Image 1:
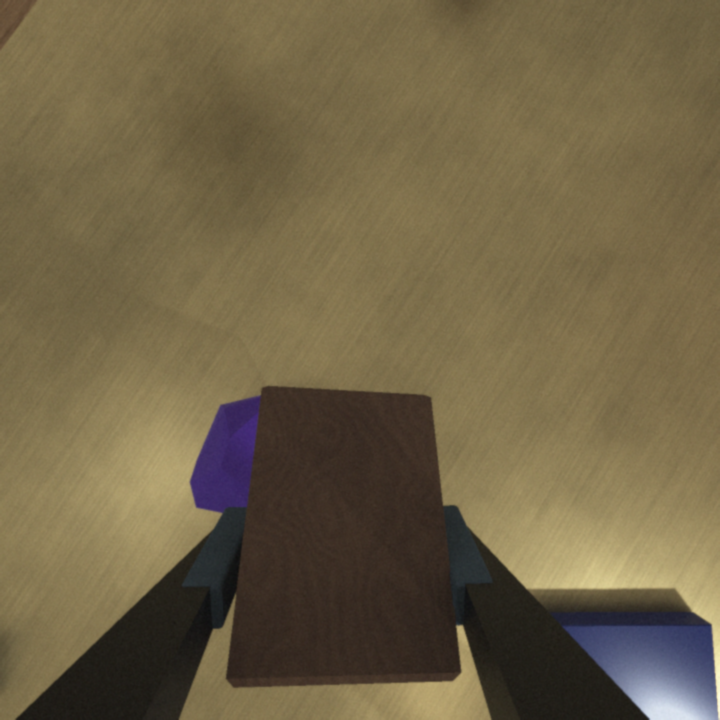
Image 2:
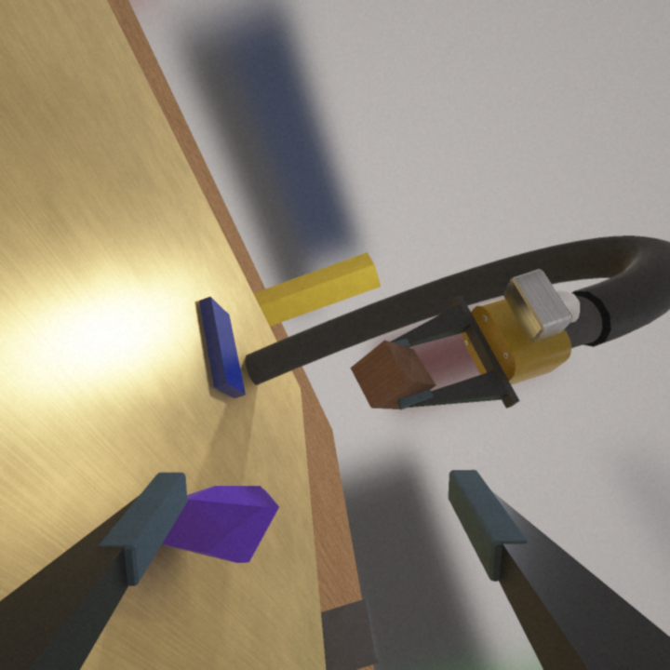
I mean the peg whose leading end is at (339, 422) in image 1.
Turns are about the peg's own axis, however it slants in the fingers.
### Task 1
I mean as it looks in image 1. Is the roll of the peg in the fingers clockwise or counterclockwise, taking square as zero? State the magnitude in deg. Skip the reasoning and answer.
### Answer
clockwise, 7°
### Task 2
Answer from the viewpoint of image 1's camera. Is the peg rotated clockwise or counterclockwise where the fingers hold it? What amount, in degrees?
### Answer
clockwise, 7°
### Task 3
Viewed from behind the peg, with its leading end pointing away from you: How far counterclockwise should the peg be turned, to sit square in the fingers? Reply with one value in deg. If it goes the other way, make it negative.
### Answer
7
